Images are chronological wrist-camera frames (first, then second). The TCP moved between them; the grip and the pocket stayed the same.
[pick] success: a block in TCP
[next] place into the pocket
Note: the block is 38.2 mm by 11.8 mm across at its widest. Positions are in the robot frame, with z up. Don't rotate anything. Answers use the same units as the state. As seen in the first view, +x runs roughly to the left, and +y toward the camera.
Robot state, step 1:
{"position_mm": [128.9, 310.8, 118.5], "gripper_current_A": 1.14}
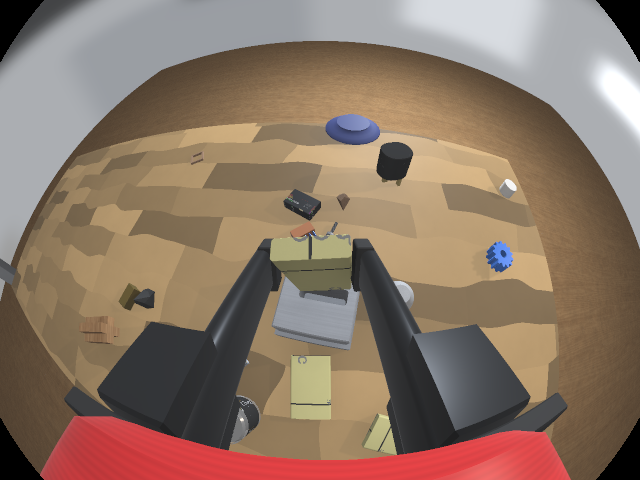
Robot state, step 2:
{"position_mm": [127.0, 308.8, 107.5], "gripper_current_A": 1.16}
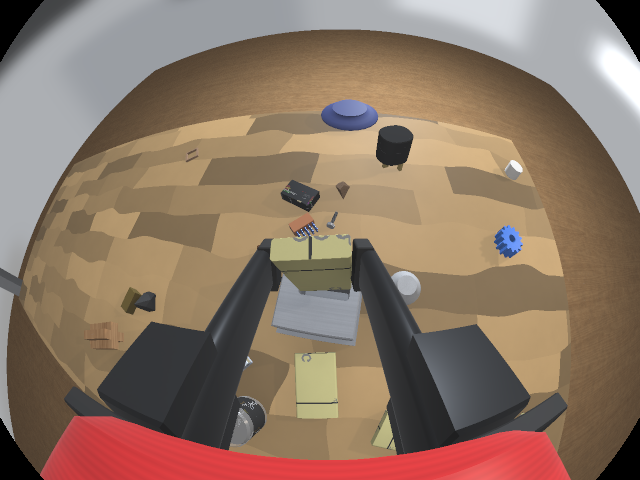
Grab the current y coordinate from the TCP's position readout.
308.8
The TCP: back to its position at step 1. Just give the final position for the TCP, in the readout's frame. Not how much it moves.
[128.9, 310.8, 118.5]
